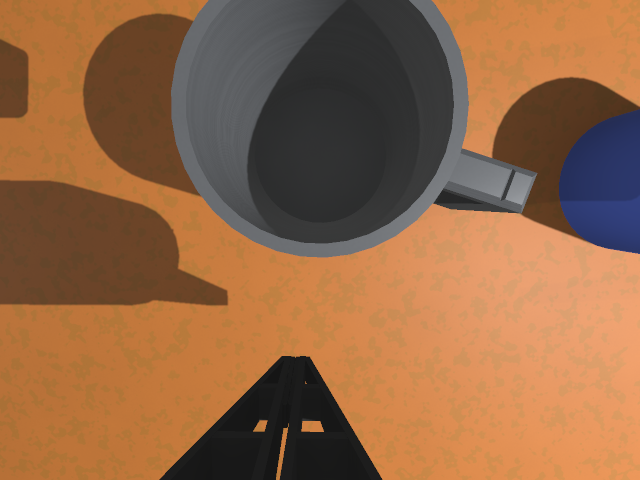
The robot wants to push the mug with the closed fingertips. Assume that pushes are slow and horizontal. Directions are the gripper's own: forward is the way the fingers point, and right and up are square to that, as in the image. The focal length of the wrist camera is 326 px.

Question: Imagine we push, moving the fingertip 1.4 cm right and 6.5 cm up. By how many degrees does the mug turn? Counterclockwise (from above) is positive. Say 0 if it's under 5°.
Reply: 0
